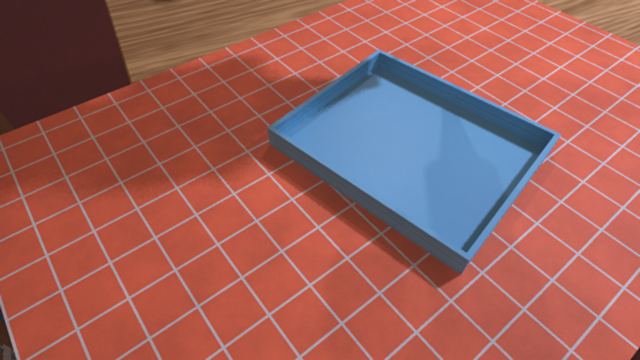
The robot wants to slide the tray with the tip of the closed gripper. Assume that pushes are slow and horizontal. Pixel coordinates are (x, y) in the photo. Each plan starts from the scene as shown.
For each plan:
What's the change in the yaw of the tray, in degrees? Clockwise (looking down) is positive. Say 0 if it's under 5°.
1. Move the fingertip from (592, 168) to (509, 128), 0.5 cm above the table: -14
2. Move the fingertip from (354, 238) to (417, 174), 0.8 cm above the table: -13
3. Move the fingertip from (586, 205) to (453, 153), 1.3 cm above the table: 0
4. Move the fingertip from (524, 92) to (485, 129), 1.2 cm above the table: 10
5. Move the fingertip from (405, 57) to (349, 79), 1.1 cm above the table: -22
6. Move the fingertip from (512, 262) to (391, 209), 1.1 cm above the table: 25
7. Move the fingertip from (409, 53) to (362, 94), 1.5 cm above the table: -24
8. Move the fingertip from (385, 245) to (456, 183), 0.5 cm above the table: -26
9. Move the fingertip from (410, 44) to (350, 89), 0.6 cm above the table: -23
